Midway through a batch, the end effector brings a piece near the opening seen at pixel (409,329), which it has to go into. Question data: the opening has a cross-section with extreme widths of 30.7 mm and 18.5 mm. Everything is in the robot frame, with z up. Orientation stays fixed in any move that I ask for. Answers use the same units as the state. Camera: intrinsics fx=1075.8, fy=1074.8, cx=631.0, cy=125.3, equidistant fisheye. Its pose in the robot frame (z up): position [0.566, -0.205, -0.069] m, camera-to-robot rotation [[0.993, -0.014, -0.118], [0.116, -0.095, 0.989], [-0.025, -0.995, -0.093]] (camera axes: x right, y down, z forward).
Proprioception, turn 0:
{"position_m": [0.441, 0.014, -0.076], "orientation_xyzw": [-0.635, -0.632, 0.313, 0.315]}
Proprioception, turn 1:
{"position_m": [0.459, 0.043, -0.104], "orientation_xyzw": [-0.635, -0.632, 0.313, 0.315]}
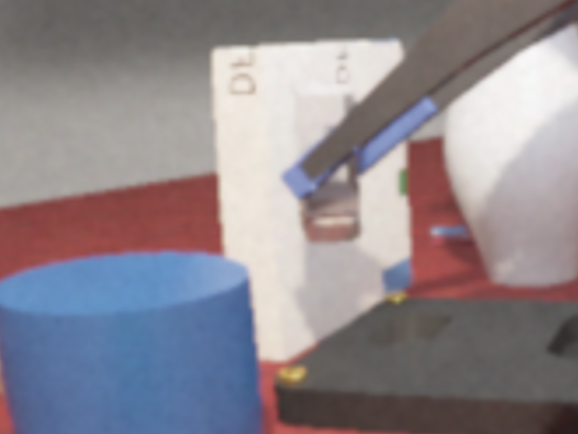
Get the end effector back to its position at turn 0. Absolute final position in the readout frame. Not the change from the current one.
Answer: [0.441, 0.014, -0.076]
